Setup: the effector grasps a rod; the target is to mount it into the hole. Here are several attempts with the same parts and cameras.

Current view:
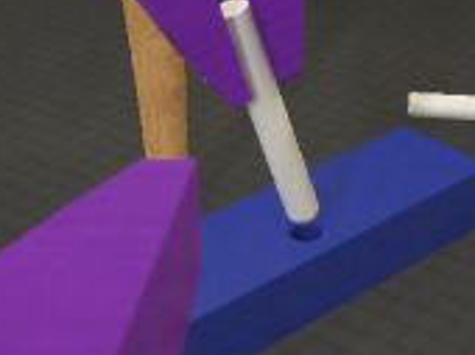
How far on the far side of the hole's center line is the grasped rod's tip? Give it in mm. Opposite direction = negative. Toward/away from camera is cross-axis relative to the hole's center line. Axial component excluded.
-1.5

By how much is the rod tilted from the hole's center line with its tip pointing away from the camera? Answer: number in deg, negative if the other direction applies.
8

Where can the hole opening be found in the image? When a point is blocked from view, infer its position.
(306, 230)

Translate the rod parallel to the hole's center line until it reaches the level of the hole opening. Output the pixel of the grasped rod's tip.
(306, 234)

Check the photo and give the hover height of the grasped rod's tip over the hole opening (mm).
4.6

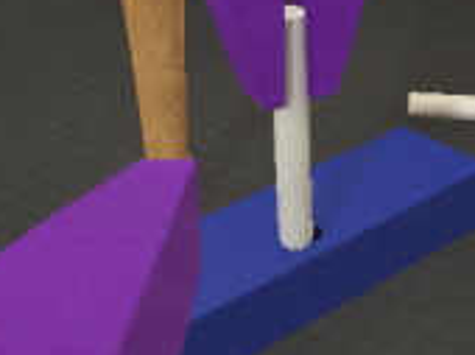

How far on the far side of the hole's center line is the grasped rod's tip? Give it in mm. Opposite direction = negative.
-7.8

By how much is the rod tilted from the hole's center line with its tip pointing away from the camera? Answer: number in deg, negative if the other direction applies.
1

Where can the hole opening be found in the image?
(306, 230)

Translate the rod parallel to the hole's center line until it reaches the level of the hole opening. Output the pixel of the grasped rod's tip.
(296, 248)

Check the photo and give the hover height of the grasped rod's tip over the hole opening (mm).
0.2
